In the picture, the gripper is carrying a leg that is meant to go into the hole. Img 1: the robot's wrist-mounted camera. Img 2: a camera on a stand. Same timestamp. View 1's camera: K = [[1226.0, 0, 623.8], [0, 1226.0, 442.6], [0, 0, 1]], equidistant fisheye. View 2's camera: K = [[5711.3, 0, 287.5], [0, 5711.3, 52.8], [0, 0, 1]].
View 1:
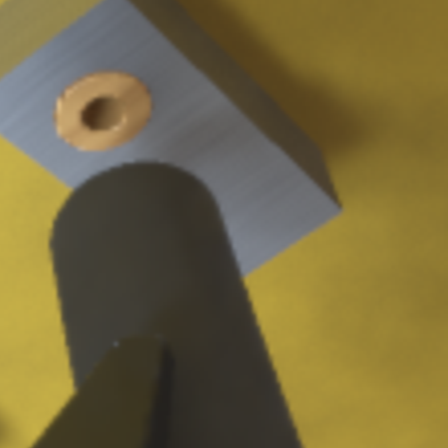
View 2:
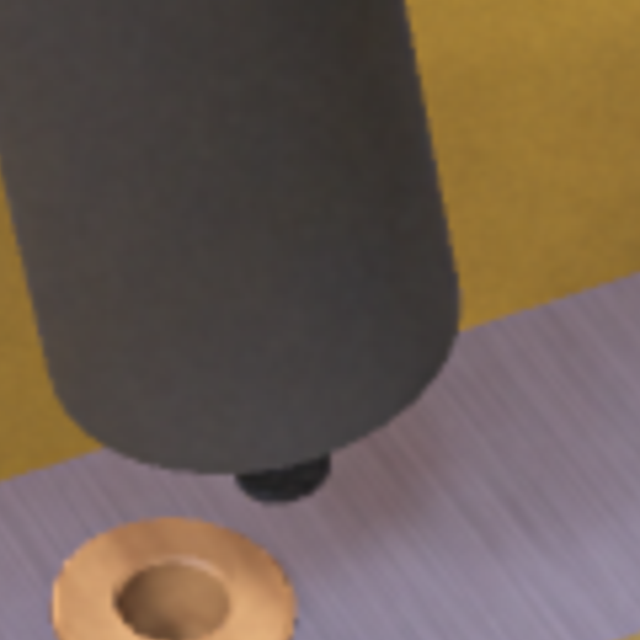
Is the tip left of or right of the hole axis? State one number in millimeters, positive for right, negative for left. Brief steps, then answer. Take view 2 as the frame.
Tip at (283, 471), hole at (174, 599)
Gap along the axis ≈ 10.3 mm
Pushed straight in, it lands at (276, 595)
Its miss has a component of 101.8 px right
Scale that way ≈ 16.74 px/mm
Offset = 101.8 / 16.74 = 6.1 mm
So: 6.1
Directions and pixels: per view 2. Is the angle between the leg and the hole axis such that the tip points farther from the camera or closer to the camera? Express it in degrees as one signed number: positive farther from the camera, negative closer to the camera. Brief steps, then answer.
If it were straight, the leg would be seen about 46° from end-on
It's seen about 47° from end-on
Its rear end leans 47 - 46 = 1° farther from the camera, so its tip points closer to the camera
So: -1
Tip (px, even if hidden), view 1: (125, 191)
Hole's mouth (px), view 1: (103, 115)
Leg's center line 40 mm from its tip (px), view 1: (171, 374)
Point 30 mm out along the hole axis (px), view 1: (137, 265)
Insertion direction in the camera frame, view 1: [-0.40, -0.81, 0.43]
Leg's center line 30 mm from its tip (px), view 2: (201, 82)
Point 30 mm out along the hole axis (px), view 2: (191, 223)
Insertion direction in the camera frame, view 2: [-0.04, 0.77, 0.64]
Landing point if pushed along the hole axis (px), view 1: (114, 143)
